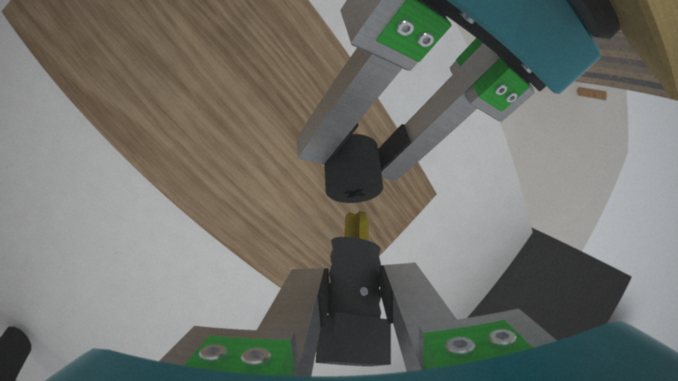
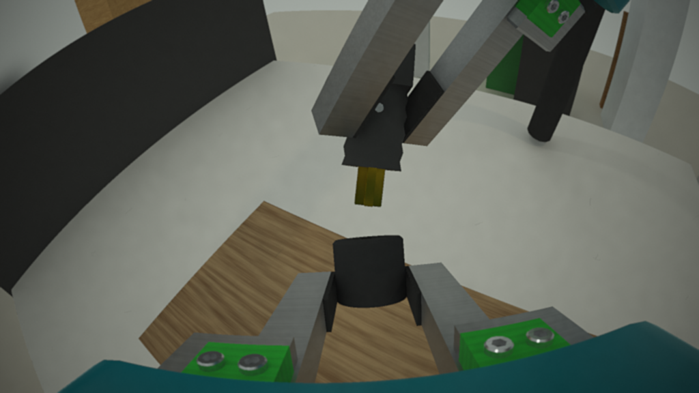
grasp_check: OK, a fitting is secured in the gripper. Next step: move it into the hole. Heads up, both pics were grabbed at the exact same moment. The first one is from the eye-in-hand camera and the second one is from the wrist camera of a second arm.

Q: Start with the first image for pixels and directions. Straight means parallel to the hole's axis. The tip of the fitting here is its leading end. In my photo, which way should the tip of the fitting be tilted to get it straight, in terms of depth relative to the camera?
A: Toward the camera
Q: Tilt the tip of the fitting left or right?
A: Left
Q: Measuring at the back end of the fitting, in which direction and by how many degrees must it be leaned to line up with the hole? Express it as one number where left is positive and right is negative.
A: -5.1°
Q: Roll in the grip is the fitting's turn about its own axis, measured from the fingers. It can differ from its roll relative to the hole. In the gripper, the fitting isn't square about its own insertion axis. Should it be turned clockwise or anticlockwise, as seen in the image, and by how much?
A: anticlockwise, 30.5°
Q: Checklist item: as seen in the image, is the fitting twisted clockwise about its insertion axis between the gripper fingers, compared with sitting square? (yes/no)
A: Yes
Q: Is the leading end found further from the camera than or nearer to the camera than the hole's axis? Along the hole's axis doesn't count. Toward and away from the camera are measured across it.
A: nearer
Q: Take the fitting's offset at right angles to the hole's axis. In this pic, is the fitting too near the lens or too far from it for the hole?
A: Too near
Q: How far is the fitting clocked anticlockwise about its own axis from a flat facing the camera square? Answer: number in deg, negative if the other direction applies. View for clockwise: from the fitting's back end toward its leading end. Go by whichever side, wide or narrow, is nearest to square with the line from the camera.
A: -29.2
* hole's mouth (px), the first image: [354, 193]
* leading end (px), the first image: [357, 216]
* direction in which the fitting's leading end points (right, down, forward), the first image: [0.05, -0.81, 0.58]
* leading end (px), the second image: [367, 205]
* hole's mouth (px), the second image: [366, 238]
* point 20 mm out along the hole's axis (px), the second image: [362, 185]
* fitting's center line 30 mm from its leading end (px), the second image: [375, 125]
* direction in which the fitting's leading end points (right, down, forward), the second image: [-0.11, 0.99, 0.05]
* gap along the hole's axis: 12.1 mm
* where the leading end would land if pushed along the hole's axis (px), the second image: [370, 238]
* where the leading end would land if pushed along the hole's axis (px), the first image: [354, 191]
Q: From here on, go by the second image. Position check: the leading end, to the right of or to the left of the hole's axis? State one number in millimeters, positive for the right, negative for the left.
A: 1.3
